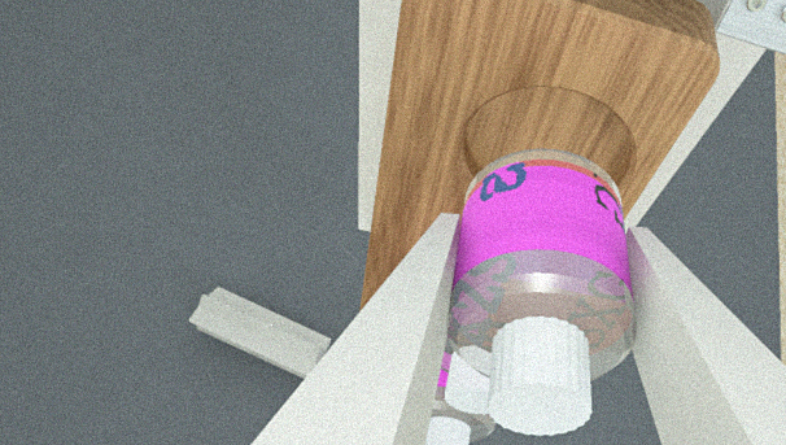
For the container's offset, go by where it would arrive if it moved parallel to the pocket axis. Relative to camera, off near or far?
Near

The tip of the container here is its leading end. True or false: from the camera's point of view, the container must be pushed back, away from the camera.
True

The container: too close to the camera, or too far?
Too close

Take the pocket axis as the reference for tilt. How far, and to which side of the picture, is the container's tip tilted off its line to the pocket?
3° to the left

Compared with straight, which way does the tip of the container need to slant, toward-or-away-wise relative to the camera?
Toward the camera

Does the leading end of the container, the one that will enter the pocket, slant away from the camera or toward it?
away

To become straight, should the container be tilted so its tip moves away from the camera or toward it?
It should be tilted so its tip moves toward the camera.
